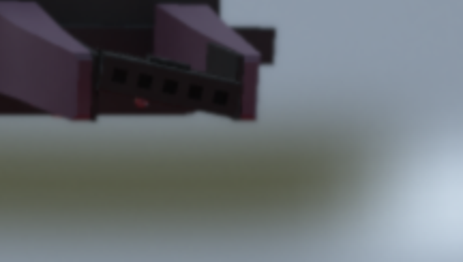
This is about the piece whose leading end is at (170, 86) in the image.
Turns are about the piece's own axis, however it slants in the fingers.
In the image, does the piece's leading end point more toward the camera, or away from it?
toward
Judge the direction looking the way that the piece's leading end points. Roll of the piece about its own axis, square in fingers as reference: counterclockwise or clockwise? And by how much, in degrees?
11° counterclockwise
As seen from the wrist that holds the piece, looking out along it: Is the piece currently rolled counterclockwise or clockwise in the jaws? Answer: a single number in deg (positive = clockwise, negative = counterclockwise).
-11
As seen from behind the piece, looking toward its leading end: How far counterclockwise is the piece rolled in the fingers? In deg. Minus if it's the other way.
11
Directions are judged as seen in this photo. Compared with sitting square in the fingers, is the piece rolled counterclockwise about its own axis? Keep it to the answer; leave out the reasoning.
no
